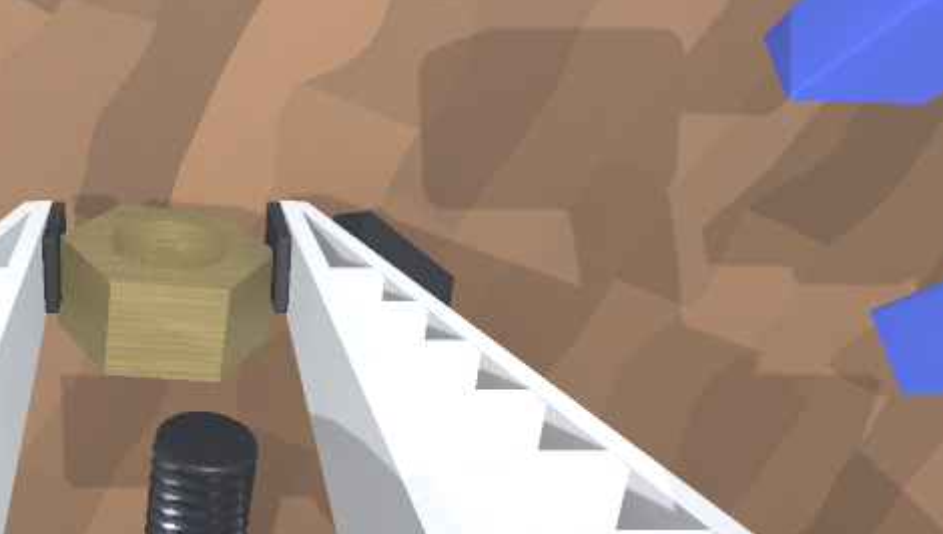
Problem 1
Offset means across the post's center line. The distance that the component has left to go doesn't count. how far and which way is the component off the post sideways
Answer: 8.2 mm left
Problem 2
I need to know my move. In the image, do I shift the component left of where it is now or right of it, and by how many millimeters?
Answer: Right of it, 8.2 mm
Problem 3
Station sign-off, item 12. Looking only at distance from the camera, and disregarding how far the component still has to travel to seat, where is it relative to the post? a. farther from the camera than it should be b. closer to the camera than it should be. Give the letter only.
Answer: b
